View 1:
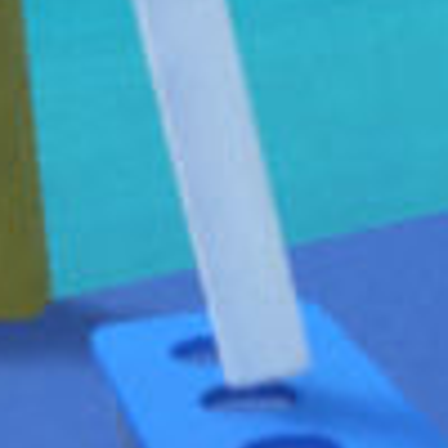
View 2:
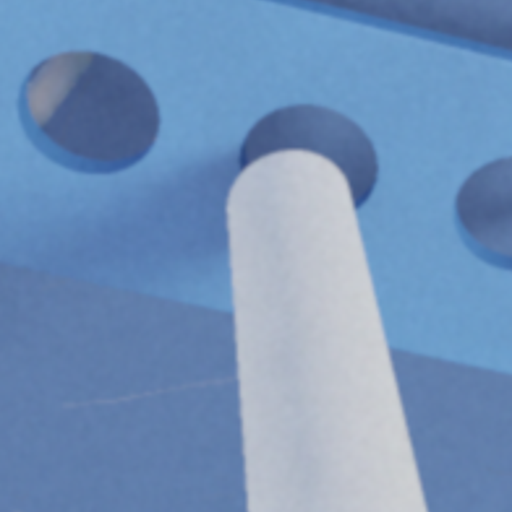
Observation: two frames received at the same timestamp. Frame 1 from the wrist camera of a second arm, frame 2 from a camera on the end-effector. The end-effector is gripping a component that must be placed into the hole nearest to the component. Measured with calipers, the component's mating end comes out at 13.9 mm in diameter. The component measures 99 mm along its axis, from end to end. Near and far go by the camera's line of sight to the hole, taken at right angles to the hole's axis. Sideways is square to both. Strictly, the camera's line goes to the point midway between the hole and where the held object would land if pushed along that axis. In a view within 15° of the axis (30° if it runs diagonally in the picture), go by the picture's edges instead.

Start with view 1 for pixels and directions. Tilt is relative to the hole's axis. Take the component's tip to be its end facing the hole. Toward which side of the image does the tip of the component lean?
Right

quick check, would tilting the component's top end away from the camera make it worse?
yes

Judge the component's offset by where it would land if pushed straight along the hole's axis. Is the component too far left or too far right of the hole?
right
